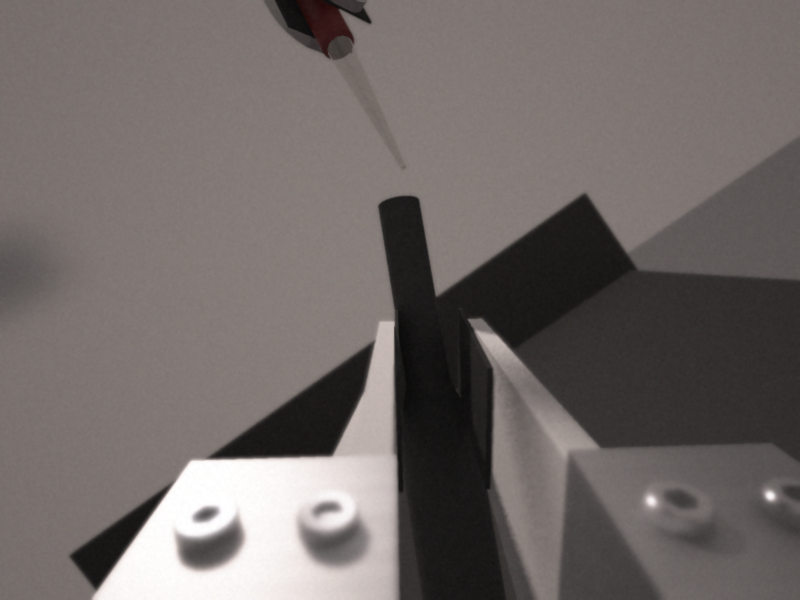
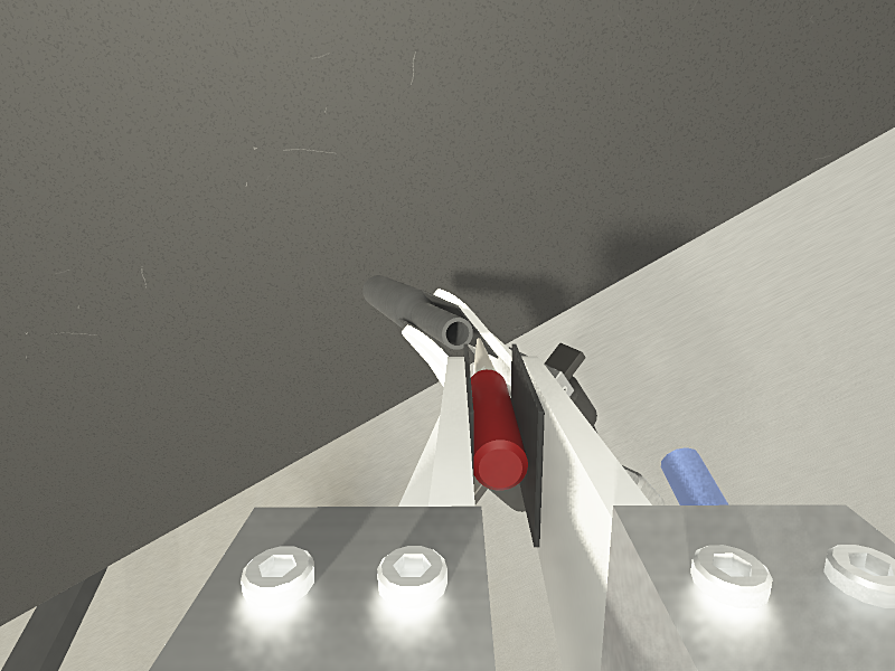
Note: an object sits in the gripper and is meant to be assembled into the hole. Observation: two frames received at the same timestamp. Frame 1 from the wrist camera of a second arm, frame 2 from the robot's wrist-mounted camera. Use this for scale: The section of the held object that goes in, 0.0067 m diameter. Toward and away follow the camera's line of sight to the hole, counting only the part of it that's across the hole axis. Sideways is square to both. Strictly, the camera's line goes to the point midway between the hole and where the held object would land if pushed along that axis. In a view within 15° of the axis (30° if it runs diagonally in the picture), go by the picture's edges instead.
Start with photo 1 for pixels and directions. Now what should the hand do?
Swing the object's back end 16° to the right and 9° toward the viewer, pivoting on its leading end. Shift the object 2.6 mm to the left and 3.7 mm away from the viewer. Then push it straight in.
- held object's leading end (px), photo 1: [403, 167]
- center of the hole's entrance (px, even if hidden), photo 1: [398, 203]
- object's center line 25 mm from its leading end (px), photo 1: [361, 88]
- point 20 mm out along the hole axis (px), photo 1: [385, 125]
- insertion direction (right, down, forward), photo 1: [0.16, 0.98, -0.13]
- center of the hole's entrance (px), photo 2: [457, 333]
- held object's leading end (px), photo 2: [479, 340]
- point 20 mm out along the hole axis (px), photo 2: [480, 346]
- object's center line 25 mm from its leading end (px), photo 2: [483, 366]
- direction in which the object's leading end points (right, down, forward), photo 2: [0.01, -0.26, 0.97]
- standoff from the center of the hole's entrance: 6.9 mm
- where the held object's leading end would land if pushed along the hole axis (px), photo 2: [471, 336]
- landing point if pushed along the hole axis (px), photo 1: [408, 196]
